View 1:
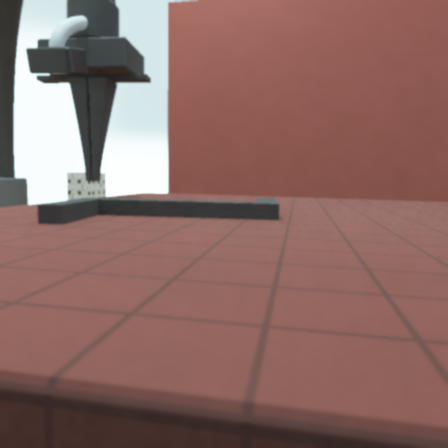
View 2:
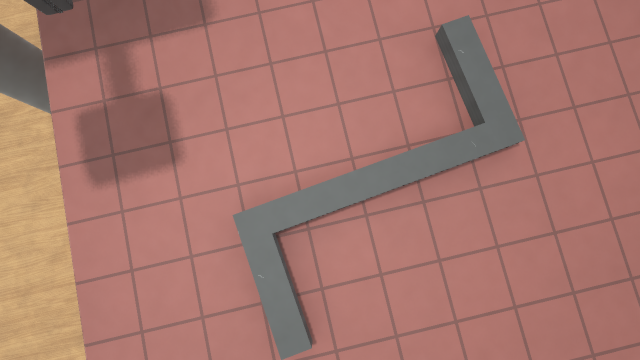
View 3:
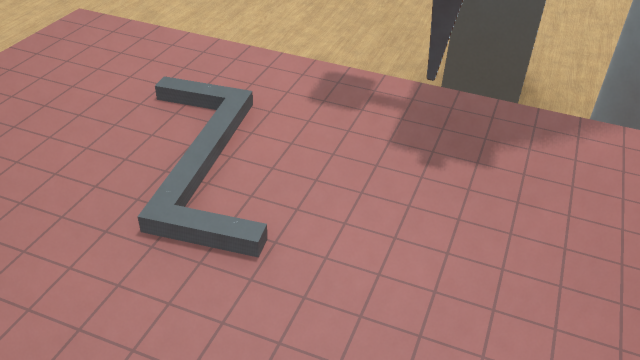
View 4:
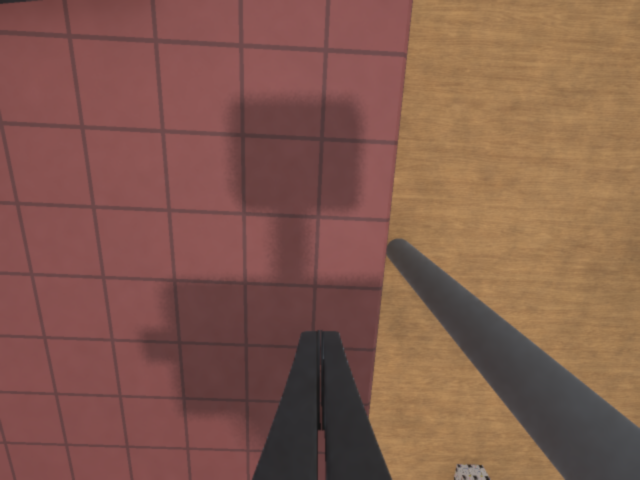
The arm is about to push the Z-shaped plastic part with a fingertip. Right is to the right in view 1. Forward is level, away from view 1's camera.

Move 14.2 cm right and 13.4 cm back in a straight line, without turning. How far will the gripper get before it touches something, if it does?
All the way
